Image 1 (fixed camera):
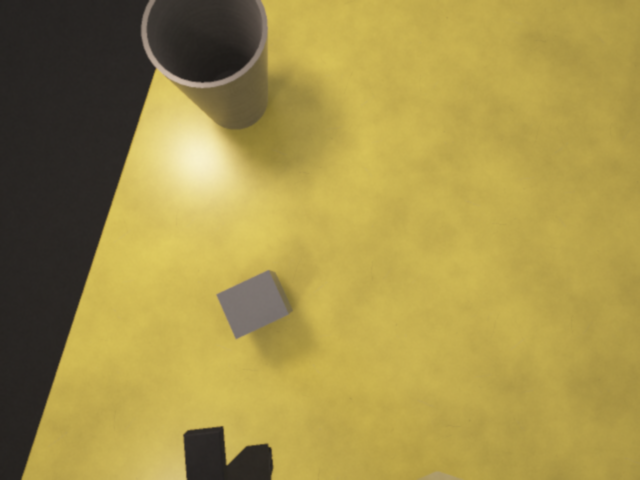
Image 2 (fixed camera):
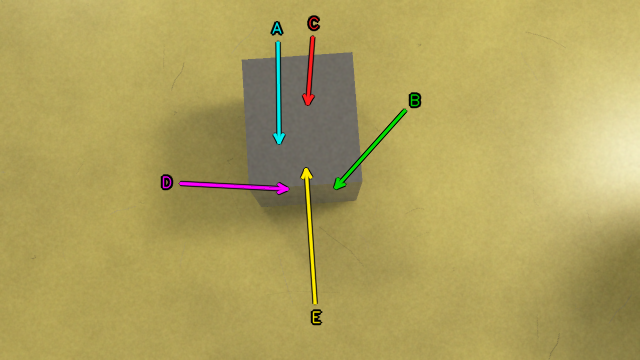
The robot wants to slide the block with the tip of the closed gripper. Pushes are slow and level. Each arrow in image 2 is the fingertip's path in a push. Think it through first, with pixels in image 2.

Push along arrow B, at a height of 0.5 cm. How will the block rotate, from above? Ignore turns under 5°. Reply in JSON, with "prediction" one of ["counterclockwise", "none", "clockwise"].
Center of mass: (303, 135)
Path: (404, 110) to (335, 187)
Looking along the push, its line passes 2.0 cm left of the center of mass.
Pushing on the left turns it clockwise.
Answer: {"prediction": "clockwise"}
